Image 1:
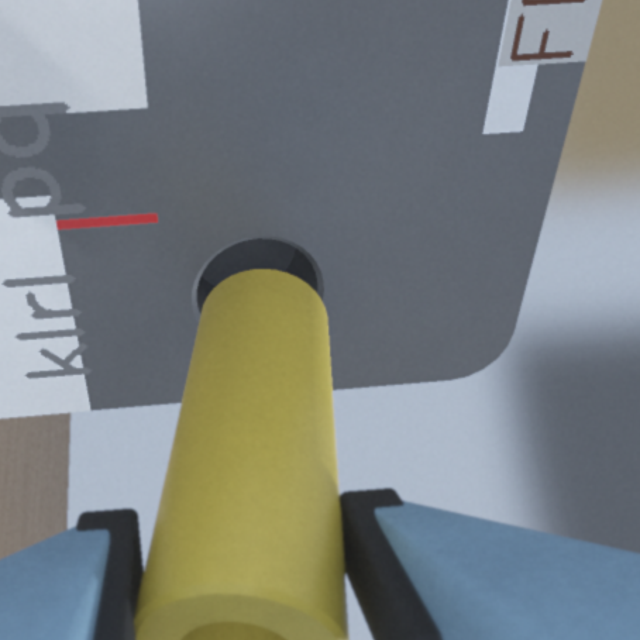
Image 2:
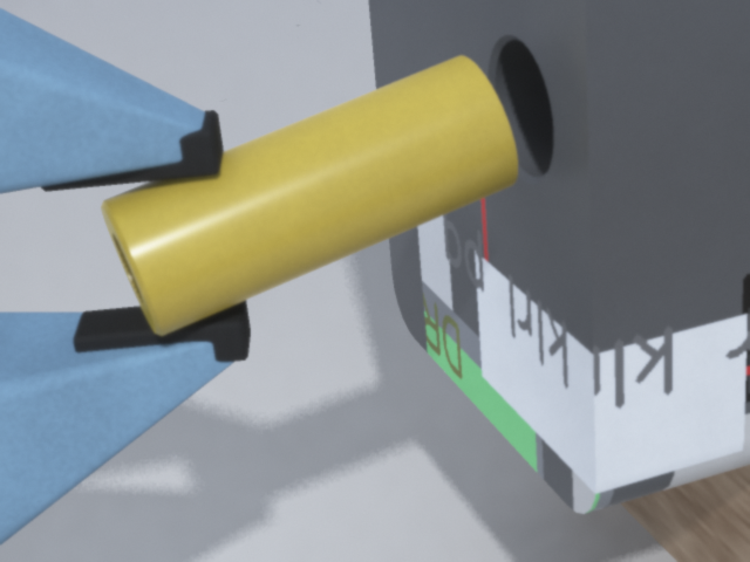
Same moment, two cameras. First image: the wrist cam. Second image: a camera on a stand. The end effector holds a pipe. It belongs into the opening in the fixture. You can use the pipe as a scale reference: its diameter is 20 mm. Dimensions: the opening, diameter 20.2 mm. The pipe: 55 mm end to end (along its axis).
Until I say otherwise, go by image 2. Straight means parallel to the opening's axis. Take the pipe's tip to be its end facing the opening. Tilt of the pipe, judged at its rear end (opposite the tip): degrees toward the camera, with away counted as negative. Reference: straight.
-4°
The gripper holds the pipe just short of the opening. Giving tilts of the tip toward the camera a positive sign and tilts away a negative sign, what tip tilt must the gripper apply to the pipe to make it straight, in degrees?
-4°
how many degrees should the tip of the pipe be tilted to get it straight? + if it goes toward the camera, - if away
-4°
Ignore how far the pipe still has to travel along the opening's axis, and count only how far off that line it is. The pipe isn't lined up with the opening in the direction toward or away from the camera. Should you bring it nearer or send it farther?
Farther
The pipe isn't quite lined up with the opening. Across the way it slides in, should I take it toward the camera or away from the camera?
away
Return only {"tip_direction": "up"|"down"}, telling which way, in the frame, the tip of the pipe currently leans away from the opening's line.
{"tip_direction": "up"}
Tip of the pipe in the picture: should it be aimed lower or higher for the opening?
lower
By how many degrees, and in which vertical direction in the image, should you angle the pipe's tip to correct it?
10° down
